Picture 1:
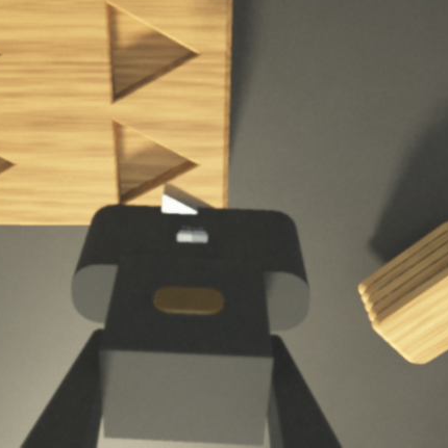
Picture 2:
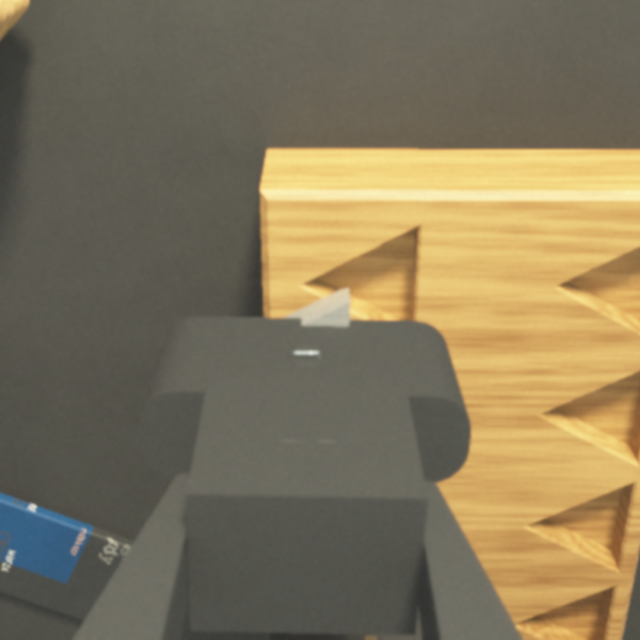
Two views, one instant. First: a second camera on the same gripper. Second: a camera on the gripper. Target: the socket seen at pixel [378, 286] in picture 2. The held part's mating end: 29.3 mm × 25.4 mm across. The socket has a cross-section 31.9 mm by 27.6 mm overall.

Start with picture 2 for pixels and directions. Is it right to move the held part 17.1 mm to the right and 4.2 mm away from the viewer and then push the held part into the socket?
Not yet. Tilt the held part's tail end 3 deg away from the viewer, pivoting on its tip. Then make that move, and guide it straight in.
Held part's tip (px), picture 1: (194, 218)
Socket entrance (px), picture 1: (143, 164)
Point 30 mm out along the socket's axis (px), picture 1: (134, 210)
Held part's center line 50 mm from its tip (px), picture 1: (187, 346)
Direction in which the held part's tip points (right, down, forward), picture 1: [0.04, -0.44, 0.90]
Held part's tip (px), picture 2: (305, 338)
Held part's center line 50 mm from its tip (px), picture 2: (305, 499)
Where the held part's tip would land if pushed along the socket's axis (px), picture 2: (307, 273)
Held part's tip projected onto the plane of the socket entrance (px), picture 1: (194, 173)
